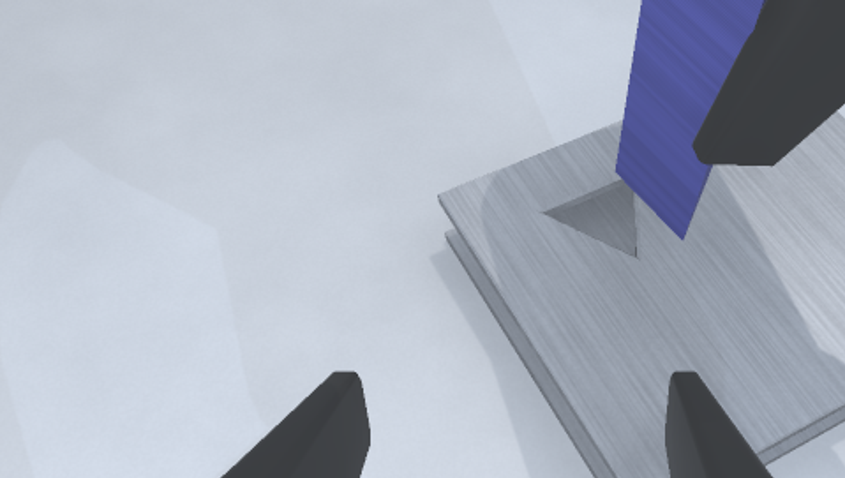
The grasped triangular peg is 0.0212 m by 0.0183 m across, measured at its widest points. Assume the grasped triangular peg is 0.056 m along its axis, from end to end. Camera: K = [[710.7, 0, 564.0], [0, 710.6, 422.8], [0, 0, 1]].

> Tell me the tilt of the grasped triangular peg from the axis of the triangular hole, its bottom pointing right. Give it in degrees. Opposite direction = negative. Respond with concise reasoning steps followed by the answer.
Bottom at [670, 191]
30 mm back along its center line: [703, 73]
If it were straight, that would be at [698, 61]
The difference has a component of 5.8 px right
At about 6.05 px/mm, that's 5.8 / 6.05 = 1.0 mm
Its rear end leans asin(1.0 / 30) = 2° that way, so its bottom points left
So: -2
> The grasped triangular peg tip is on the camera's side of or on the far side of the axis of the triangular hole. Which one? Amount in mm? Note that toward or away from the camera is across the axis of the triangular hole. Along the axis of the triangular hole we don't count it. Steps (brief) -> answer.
Bottom at [670, 191], triangular hole at [604, 211]
Gap along the axis ≈ 10.0 mm
Pushed straight in, it lands at [663, 224]
Its miss has a component of 4.5 px towards the camera
Scale that way ≈ 3.56 px/mm
Offset = 4.5 / 3.56 = 1.3 mm
So: Camera's side, 1.3 mm
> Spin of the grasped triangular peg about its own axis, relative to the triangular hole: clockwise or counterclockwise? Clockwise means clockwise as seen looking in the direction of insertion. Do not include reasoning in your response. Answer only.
Clockwise
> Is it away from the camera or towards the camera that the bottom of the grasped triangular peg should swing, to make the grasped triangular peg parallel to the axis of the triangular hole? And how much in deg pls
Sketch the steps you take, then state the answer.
Bottom at [670, 191]
30 mm back along its center line: [703, 73]
If it were straight, that would be at [698, 61]
The difference has a component of 10.8 px towards the camera
At about 4.12 px/mm, that's 10.8 / 4.12 = 2.6 mm
Its rear end leans asin(2.6 / 30) = 5° that way, so its bottom points away from the camera
So: Towards, 5°
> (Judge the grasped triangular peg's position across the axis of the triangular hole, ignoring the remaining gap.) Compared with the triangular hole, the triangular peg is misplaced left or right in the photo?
Right
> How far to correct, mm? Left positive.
13.2 mm
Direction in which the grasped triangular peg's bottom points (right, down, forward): [-0.04, 0.34, 0.94]
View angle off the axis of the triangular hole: 42°
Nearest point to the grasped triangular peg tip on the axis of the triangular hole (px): [607, 177]
